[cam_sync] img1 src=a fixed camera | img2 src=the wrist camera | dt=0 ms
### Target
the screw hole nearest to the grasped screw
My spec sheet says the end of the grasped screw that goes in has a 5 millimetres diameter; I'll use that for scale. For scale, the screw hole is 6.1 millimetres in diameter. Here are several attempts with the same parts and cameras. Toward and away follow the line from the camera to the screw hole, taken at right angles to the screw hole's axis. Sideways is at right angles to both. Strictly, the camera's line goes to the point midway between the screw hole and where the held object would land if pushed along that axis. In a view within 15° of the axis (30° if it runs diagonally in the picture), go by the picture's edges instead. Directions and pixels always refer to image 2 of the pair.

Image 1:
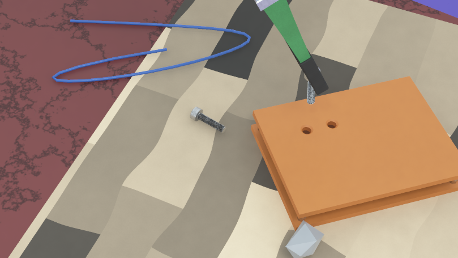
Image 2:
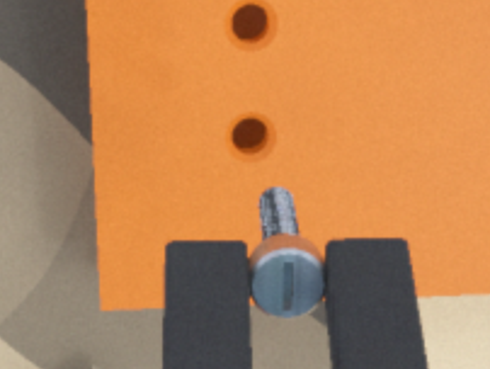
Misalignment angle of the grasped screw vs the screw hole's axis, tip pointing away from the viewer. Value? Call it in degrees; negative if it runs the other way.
-2
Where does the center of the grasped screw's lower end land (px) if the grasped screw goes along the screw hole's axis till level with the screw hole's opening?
[251, 148]

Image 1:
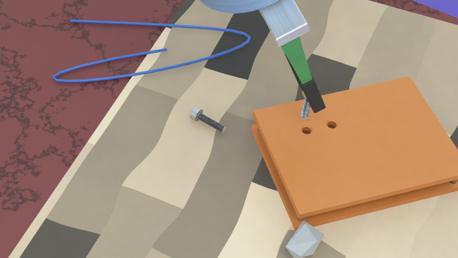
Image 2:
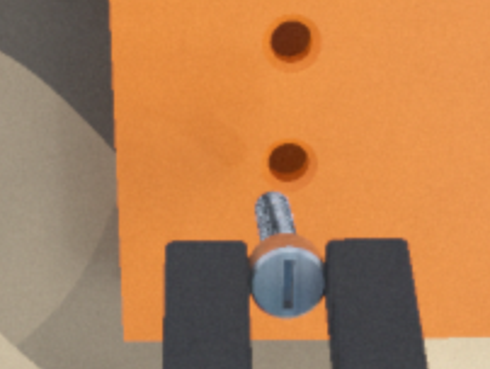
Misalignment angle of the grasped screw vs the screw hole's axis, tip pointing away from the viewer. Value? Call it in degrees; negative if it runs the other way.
1
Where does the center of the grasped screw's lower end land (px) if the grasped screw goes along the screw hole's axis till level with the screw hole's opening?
[267, 179]

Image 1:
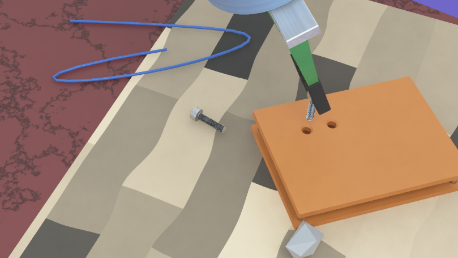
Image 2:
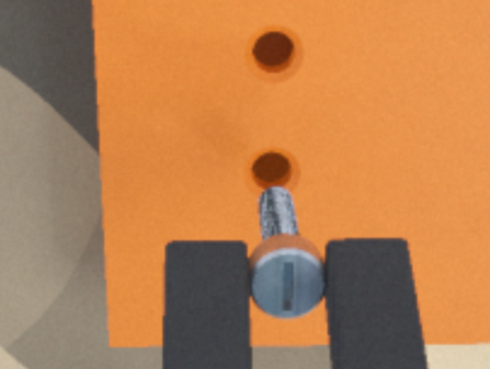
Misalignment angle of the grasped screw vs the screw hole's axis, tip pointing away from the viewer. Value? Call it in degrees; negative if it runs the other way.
0
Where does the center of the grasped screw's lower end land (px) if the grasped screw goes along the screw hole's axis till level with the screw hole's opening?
[270, 172]

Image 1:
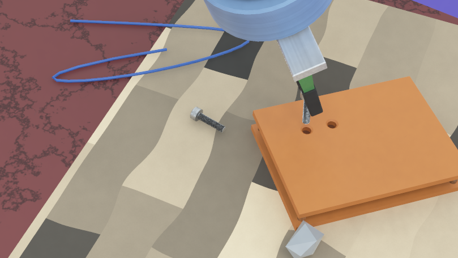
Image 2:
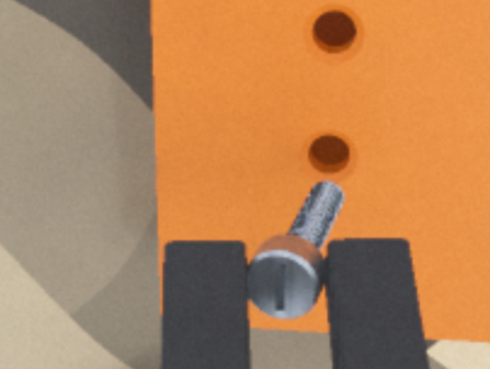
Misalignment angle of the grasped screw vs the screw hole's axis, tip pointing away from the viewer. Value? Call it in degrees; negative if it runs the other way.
-2
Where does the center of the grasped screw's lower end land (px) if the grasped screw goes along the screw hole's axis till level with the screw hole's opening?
[330, 171]

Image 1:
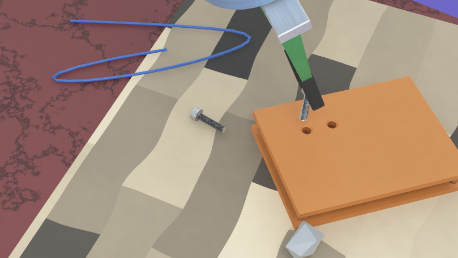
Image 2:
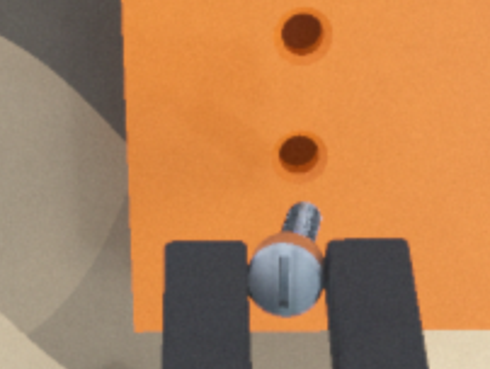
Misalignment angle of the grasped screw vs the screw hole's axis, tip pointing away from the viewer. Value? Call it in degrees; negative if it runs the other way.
8
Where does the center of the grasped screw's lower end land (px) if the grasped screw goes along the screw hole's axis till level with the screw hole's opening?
[297, 185]

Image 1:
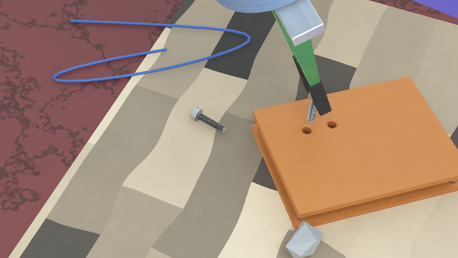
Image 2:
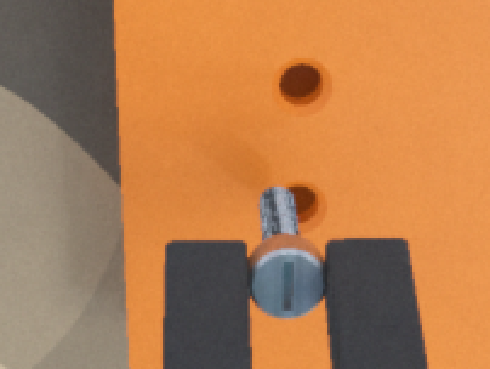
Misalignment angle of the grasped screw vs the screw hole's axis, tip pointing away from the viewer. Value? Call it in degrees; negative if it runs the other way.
1
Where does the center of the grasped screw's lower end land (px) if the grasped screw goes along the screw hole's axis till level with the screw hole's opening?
[273, 188]
